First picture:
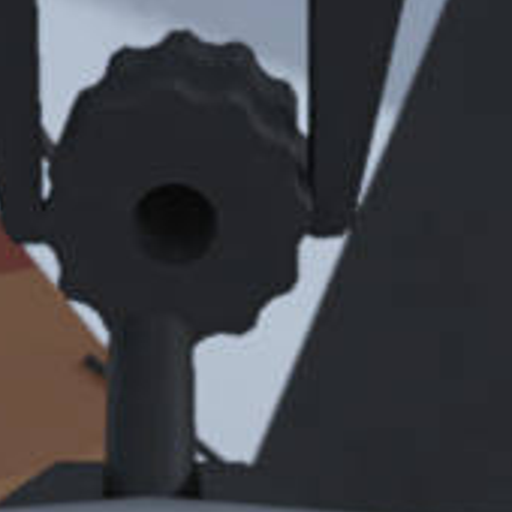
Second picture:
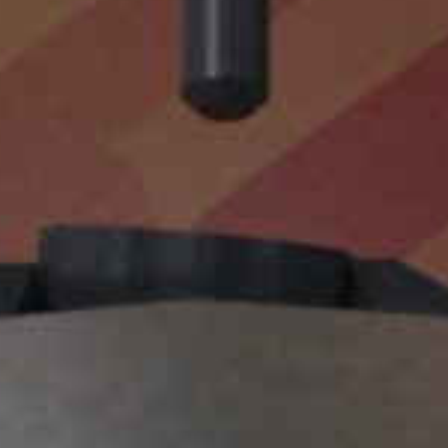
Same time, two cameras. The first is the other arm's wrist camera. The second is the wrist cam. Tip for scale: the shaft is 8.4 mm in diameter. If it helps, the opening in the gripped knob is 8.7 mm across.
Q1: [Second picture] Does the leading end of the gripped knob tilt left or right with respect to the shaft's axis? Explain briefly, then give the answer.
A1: Leading end at (197, 241)
10 mm back along its center line: (188, 354)
If it were straight, that would be at (196, 350)
The difference has a component of 8.6 px left
At about 11.51 px/mm, that's 8.6 / 11.51 = 0.7 mm
Its rear end leans asin(0.7 / 10) = 4° that way, so its leading end points right
Answer: Right

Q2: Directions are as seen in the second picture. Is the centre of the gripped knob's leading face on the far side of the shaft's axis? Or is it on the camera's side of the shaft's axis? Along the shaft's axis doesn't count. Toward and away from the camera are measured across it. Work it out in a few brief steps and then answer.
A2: The second picture: leading end at (197, 241), shaft at (225, 111)
The first picture: leading end at (174, 225), shaft at (150, 335)
Let g be the gap along the axis, d the offset away from the second picture's camera, and s the offset to the right in the second picture
s ≈ -2.4 mm
In the second picture it looks 11.4 mm out along the axis: 0.92 g + 0.4 d = 11.4
In the first picture it looks 11.0 mm out along the axis: 0.64 g - 0.76 d = 11.0
Solving: g = 13.7 mm, d = -3.0 mm
Answer: Camera's side

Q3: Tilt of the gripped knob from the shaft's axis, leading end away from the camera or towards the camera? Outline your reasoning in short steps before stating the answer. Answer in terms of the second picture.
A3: If it were straight, the gripped knob would be seen about 71° from end-on
It's seen about 87° from end-on
Its rear end leans 87 - 71 = 16° away from the camera, so its leading end points towards the camera
Answer: Towards

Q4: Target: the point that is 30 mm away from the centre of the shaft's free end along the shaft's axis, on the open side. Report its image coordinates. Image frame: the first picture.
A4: (150, 155)

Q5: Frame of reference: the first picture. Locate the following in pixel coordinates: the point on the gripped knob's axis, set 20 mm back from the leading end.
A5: (185, 160)

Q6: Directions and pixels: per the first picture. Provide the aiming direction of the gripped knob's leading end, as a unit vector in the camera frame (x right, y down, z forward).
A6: [-0.08, 0.49, -0.87]

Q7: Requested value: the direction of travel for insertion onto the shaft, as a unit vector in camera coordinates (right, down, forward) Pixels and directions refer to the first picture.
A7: [0.00, 0.72, -0.70]

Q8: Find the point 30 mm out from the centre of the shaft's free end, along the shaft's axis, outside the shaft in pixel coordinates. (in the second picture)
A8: (223, 430)

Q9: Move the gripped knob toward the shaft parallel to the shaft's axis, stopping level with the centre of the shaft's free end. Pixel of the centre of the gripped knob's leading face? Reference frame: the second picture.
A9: (199, 98)

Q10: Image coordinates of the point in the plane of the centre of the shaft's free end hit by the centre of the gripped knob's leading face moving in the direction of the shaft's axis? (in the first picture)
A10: (175, 312)

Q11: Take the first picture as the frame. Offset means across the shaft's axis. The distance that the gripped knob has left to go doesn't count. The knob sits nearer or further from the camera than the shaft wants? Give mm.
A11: Nearer, 2.9 mm.

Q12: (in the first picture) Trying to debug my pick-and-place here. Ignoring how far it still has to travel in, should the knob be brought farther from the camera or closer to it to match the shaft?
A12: Farther
